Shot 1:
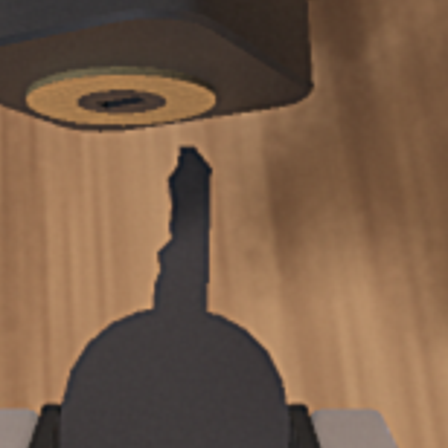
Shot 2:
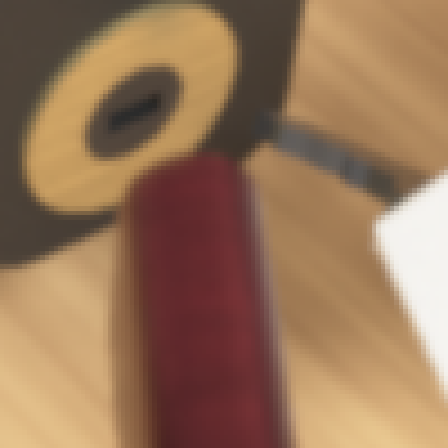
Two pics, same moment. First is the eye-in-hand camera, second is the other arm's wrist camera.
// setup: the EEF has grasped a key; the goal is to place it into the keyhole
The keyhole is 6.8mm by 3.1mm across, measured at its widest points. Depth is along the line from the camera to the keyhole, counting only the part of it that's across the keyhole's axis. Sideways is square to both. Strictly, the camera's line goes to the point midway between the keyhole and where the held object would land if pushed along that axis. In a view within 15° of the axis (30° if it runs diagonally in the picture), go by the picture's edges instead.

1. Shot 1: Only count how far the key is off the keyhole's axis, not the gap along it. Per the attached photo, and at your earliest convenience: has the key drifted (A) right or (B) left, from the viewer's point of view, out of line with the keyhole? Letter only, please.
A

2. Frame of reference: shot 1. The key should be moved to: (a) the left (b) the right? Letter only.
a

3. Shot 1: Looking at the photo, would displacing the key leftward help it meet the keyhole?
Yes

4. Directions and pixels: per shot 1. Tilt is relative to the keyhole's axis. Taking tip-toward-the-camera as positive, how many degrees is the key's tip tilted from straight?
-19 degrees

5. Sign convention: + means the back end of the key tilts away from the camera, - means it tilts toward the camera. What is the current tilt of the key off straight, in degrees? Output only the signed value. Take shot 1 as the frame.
-19

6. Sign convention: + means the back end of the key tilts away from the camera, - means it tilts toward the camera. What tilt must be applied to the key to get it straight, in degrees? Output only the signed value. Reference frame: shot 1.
+19

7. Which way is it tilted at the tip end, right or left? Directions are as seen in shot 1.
right

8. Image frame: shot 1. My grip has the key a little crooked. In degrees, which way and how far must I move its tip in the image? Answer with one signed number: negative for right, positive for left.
4°

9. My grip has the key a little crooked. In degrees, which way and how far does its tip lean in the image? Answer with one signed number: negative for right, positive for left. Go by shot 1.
-4°

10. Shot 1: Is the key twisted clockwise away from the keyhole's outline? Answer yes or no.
Yes

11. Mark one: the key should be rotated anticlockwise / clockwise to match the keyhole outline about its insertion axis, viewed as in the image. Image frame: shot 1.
anticlockwise

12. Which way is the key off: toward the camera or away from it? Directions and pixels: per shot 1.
Toward the camera, 5.3 mm.

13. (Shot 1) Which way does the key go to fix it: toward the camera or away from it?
Away from the camera, 5.3 mm.

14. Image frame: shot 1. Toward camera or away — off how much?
5.3 mm toward the camera.
